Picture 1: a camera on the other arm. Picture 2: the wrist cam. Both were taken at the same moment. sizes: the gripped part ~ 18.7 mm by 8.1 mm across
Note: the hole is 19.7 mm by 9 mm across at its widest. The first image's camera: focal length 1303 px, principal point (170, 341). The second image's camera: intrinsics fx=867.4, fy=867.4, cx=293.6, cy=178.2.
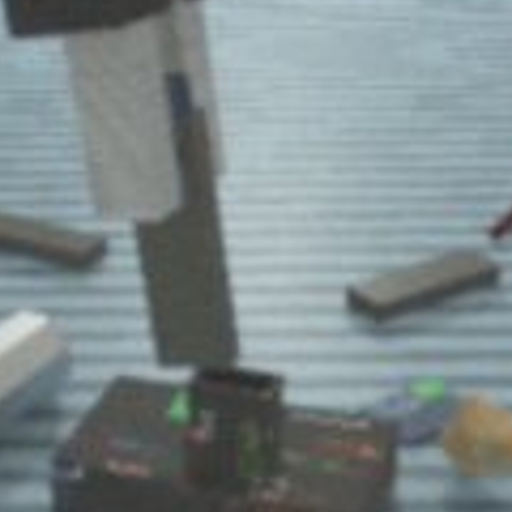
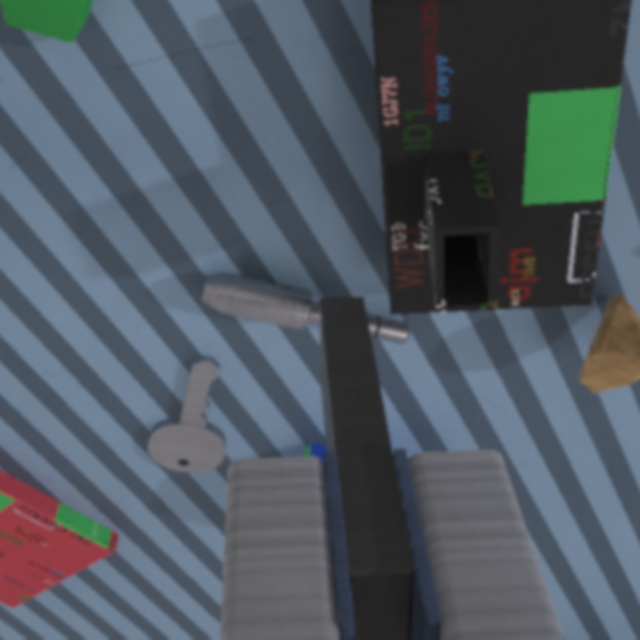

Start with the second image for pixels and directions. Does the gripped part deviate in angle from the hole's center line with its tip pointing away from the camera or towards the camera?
away
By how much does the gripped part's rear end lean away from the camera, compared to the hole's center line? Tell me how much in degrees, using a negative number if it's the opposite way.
-10.8
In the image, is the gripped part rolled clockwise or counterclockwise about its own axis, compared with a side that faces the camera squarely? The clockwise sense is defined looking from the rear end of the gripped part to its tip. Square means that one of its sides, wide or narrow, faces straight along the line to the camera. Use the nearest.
clockwise
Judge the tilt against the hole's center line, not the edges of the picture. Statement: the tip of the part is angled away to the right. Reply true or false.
false
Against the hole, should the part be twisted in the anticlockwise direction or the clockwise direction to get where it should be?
anticlockwise
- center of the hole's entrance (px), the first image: (235, 378)
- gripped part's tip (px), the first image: (199, 363)
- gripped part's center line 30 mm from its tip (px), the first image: (180, 243)
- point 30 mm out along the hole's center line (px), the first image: (237, 274)
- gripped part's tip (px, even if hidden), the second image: (341, 337)
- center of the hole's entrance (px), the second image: (466, 271)
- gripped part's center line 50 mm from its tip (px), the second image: (370, 556)
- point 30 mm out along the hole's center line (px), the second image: (486, 388)
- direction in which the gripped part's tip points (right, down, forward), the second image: [-0.03, -0.43, 0.90]
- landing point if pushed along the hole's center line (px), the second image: (341, 272)
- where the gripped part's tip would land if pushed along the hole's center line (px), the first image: (199, 426)
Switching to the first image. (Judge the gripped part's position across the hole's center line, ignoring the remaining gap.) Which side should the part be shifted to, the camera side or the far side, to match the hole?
The far side, 23.8 mm.
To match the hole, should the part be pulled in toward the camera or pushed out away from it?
Pushed out
